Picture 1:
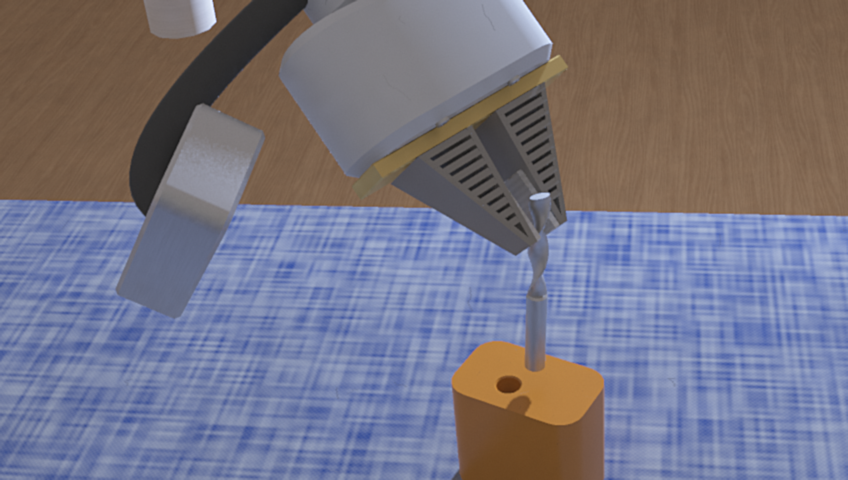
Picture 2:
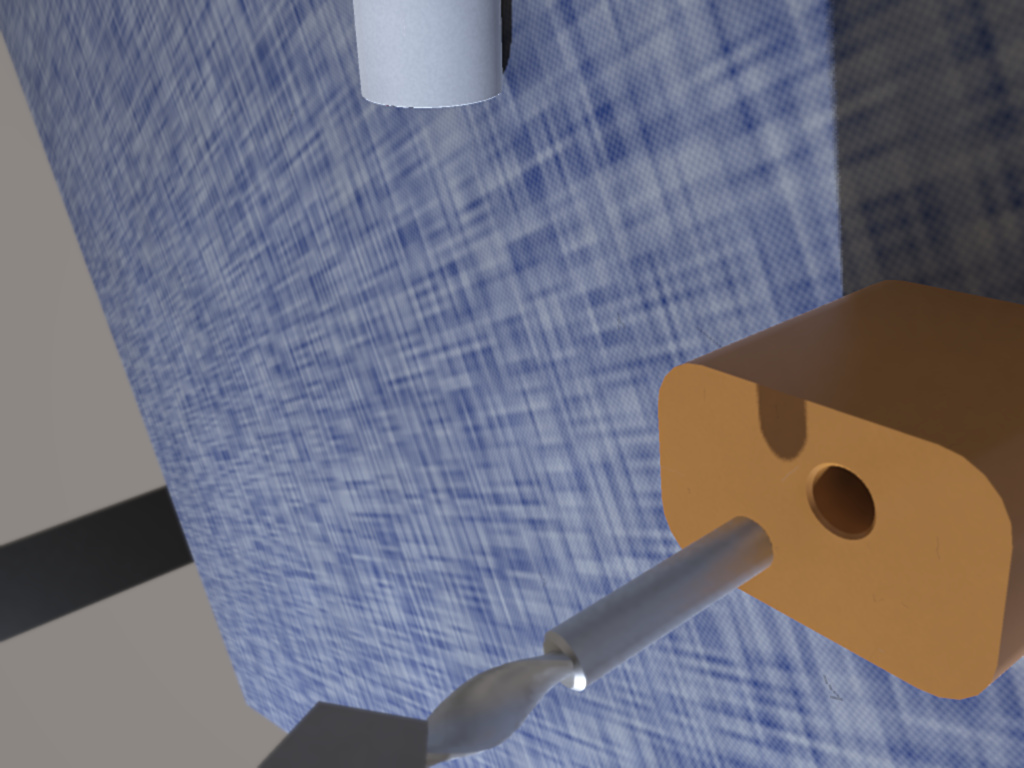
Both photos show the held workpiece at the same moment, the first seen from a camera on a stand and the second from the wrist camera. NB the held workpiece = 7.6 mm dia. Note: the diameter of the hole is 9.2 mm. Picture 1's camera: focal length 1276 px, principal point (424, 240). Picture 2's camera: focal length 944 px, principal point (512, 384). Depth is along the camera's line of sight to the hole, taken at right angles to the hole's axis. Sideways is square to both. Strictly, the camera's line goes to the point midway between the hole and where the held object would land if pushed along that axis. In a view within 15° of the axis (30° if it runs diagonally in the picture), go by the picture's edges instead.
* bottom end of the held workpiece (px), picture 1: (534, 367)
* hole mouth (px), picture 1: (508, 384)
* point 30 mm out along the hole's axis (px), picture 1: (504, 320)
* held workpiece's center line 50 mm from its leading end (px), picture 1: (538, 252)
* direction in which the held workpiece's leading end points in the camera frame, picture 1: [0.02, 0.85, 0.52]
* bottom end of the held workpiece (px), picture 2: (754, 539)
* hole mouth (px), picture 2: (839, 501)
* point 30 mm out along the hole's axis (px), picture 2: (668, 603)
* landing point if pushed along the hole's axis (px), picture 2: (787, 520)
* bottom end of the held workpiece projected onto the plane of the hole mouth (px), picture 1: (535, 380)
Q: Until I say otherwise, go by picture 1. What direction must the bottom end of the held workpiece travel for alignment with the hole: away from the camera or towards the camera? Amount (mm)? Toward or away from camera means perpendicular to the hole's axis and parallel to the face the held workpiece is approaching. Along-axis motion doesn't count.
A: towards, 1 mm
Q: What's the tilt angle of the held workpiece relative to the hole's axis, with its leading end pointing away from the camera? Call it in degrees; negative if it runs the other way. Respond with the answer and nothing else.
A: -3
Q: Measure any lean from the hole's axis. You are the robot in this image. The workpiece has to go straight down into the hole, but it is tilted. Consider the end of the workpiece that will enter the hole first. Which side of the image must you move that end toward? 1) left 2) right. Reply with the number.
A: 2
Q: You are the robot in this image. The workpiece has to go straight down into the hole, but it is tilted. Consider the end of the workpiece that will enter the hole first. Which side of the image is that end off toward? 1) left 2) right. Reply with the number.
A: 1
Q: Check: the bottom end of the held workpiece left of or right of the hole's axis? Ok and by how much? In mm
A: right, 10 mm
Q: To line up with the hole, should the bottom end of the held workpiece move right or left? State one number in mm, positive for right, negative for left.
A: -10
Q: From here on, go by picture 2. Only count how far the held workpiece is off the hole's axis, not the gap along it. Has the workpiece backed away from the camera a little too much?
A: Yes
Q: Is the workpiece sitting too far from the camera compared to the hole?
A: Yes
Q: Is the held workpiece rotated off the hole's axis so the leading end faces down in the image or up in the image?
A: up
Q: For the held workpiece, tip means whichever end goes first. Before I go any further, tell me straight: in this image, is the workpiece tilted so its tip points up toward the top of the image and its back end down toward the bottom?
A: Yes
